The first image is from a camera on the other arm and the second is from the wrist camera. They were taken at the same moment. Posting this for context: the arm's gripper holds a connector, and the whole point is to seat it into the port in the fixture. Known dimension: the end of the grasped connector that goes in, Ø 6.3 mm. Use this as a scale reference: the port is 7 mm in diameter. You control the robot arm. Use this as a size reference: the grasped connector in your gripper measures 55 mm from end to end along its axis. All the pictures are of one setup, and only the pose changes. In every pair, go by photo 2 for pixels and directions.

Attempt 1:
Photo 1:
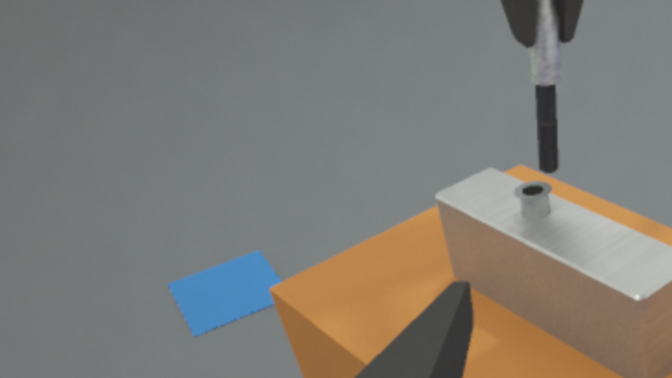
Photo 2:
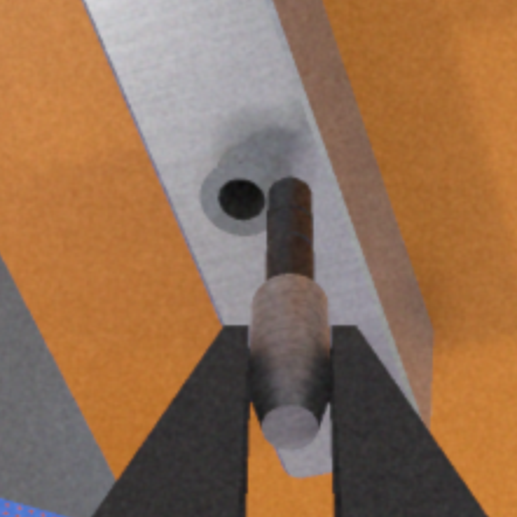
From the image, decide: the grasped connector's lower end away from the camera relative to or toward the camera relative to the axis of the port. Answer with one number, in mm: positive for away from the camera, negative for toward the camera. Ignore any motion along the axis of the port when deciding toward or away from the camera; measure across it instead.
-5
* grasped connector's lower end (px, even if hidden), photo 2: (290, 193)
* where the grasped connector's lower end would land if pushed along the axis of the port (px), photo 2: (292, 182)

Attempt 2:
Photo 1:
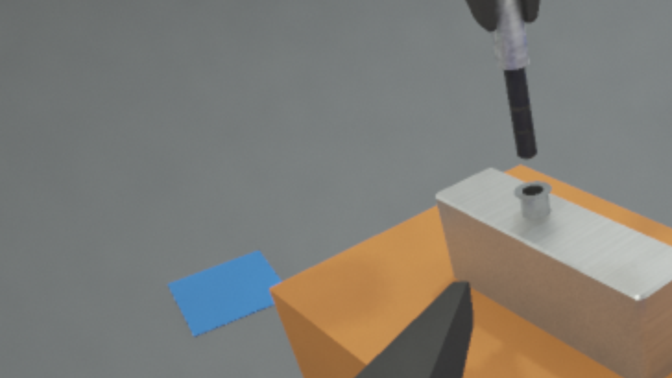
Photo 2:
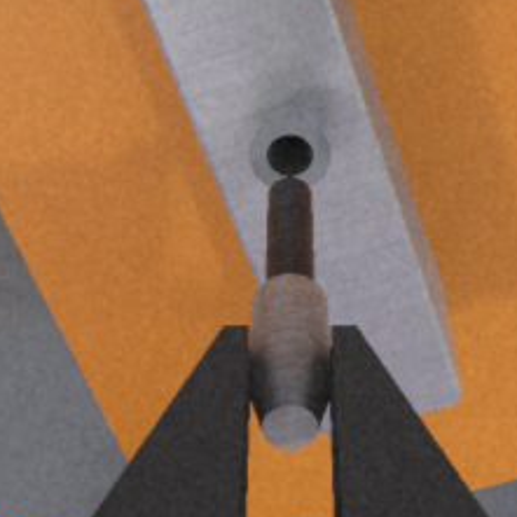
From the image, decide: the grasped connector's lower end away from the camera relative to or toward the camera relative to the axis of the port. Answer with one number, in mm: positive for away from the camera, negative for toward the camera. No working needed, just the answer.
0
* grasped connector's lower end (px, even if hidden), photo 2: (290, 193)
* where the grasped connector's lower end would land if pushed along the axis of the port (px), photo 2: (290, 155)

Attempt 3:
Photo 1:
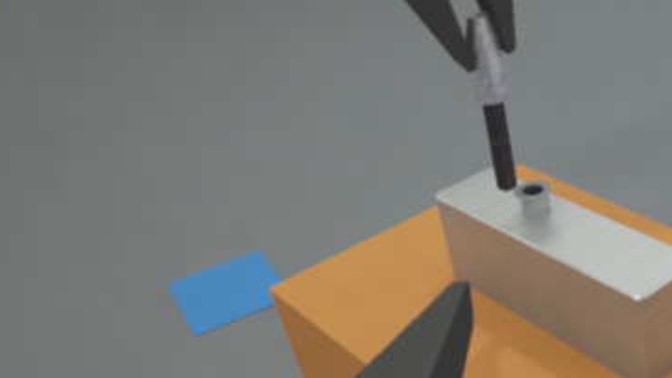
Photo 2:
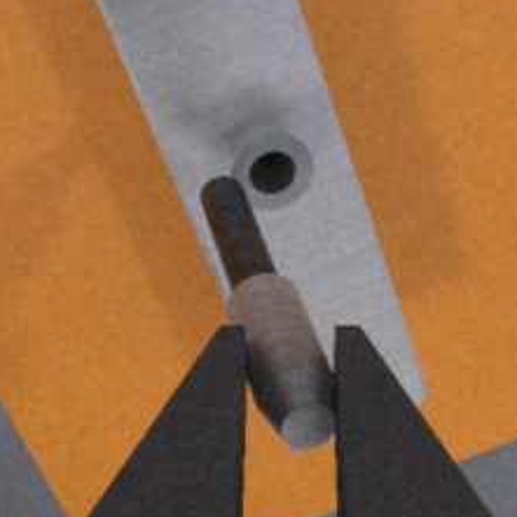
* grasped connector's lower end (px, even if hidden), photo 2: (221, 192)
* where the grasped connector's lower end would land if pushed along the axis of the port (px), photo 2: (216, 180)

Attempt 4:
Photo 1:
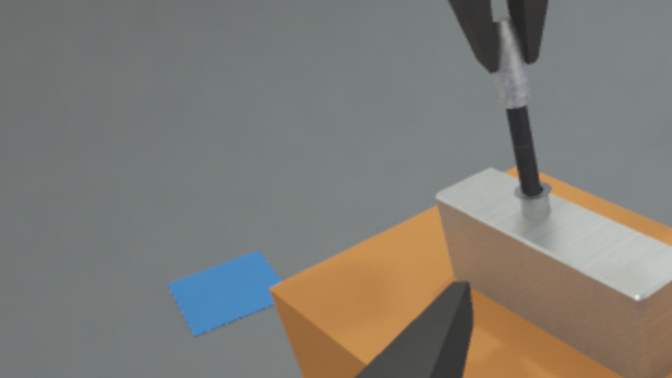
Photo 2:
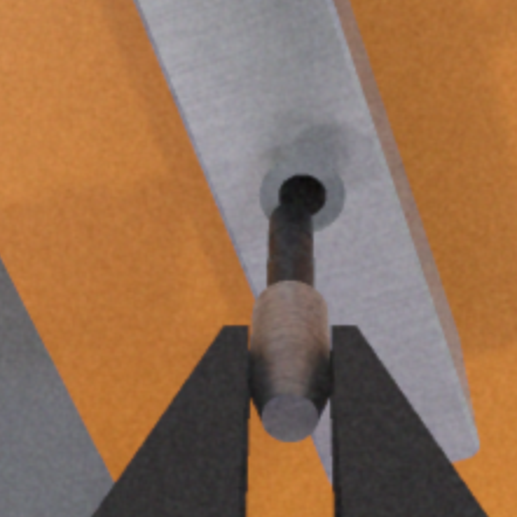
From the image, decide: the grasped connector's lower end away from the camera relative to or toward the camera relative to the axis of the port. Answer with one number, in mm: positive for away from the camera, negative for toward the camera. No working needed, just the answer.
+3
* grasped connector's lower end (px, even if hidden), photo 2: (290, 220)
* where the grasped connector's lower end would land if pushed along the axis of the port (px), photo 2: (290, 217)
